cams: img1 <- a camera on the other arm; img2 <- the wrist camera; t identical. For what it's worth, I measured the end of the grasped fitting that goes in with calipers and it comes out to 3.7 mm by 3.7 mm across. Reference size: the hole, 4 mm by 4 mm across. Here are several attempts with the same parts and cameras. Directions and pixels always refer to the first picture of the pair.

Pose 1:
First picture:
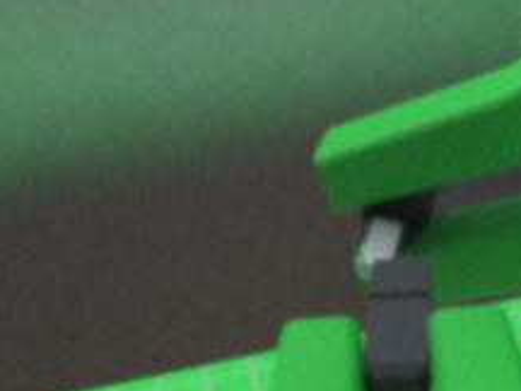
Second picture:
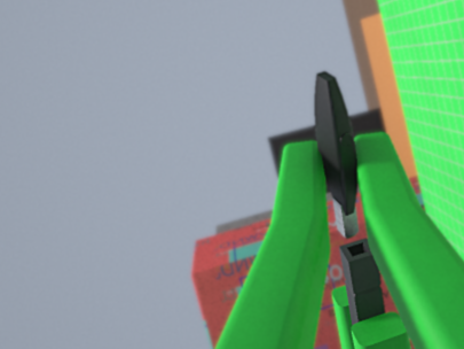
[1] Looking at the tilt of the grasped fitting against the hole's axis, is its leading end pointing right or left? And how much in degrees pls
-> 6 degrees left

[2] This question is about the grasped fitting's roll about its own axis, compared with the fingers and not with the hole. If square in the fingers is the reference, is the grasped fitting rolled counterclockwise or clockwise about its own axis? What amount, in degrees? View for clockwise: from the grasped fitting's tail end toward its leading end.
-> 26 degrees counterclockwise
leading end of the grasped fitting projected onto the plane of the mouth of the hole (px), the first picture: (372, 279)
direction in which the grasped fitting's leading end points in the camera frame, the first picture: [-0.16, 0.47, -0.87]
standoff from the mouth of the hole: 1.8 mm

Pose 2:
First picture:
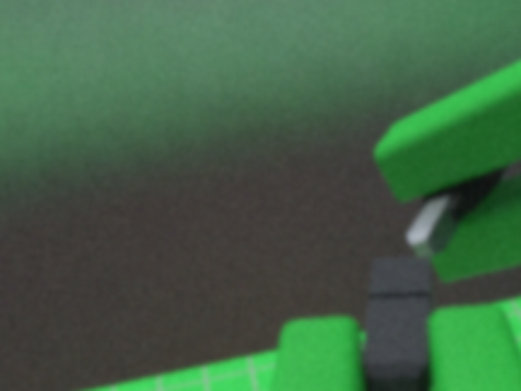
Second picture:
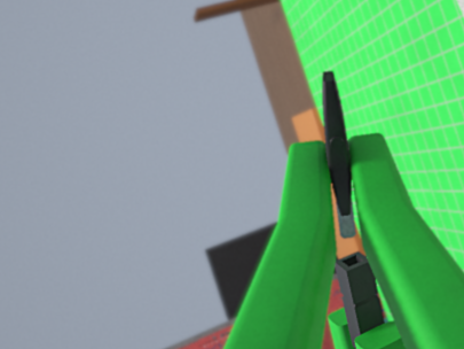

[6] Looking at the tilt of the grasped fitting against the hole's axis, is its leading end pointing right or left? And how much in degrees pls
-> 16 degrees left

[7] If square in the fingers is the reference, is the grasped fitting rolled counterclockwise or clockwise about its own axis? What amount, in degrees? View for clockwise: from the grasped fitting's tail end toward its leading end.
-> 0 degrees
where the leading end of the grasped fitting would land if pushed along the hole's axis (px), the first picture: (420, 278)
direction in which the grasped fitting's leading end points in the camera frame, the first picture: [-0.32, 0.48, -0.81]
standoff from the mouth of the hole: 7.5 mm

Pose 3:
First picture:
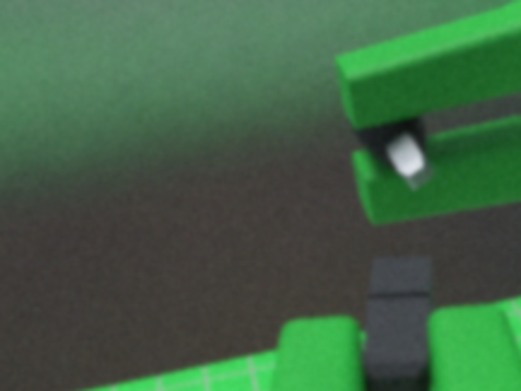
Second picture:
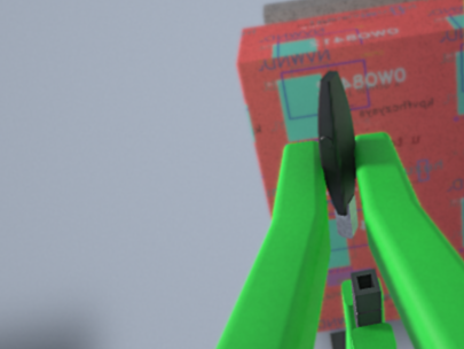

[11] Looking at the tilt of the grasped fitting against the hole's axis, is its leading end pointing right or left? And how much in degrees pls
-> 14 degrees right

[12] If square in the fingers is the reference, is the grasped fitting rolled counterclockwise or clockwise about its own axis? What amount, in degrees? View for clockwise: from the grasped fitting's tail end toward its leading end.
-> 25 degrees clockwise
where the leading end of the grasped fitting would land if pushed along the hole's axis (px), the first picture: (414, 257)
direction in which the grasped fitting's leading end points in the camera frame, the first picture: [0.20, 0.43, -0.88]
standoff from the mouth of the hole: 23.5 mm

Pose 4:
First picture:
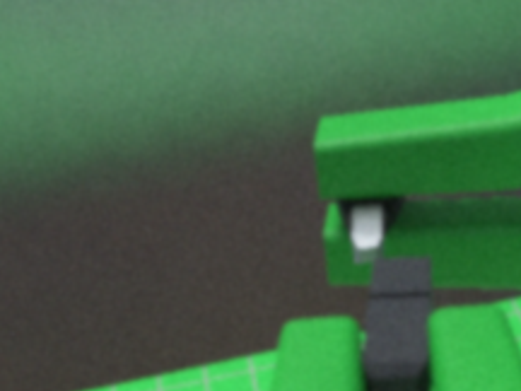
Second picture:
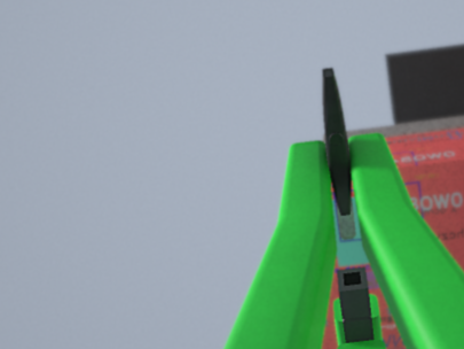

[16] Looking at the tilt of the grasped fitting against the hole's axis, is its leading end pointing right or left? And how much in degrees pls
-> 3 degrees right

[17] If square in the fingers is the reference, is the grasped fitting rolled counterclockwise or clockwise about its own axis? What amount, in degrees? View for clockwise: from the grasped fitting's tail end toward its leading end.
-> 0 degrees
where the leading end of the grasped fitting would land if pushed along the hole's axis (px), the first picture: (363, 286)
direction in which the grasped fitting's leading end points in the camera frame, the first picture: [0.00, 0.45, -0.89]
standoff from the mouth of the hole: 8.2 mm

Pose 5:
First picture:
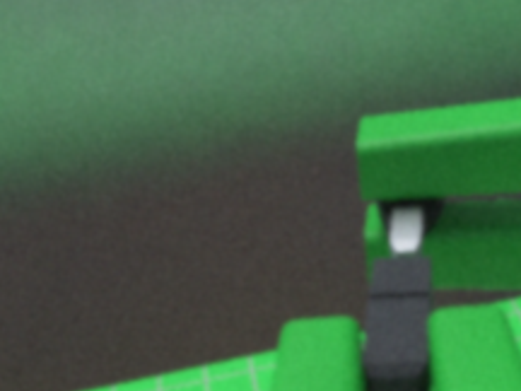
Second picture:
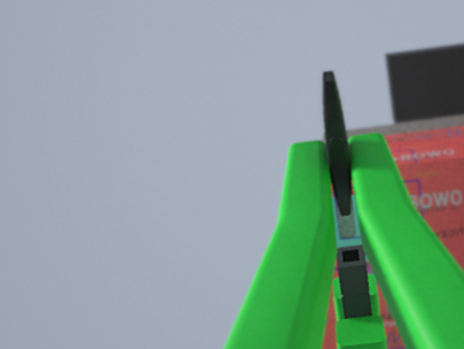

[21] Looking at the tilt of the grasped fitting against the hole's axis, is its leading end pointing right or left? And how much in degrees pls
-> 0 degrees

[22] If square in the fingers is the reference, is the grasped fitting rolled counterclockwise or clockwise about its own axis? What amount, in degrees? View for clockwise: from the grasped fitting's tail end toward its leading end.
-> 0 degrees
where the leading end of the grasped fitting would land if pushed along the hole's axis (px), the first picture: (404, 282)
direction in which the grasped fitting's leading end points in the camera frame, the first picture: [-0.05, 0.46, -0.89]
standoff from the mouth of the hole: 6.2 mm
